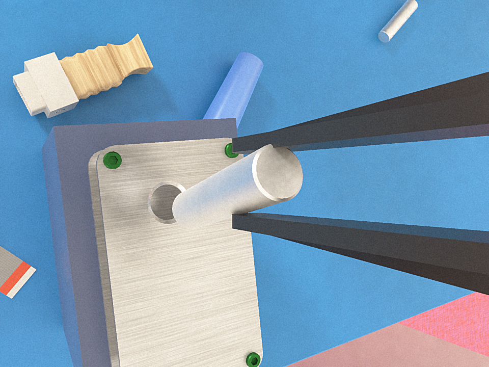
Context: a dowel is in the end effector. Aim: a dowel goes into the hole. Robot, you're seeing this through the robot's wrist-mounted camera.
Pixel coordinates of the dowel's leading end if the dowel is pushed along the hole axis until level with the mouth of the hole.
(167, 206)
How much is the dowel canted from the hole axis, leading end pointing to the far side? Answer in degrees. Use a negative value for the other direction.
2.0
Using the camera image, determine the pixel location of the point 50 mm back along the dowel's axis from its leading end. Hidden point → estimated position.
(263, 178)
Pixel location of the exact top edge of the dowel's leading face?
(191, 192)
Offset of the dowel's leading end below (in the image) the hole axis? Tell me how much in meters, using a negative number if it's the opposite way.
0.002
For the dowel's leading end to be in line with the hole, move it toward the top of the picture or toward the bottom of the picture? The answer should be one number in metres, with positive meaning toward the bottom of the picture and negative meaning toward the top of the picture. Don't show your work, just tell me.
-0.002
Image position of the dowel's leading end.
(190, 209)
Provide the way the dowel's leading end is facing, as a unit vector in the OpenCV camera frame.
[-0.45, 0.20, 0.87]
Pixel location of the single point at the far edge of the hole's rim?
(185, 204)
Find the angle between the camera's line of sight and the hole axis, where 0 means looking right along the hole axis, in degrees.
17.7°
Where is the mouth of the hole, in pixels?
(168, 202)
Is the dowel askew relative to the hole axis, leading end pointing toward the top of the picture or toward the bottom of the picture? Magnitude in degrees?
down, 11.4°
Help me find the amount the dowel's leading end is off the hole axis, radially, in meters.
0.002 m
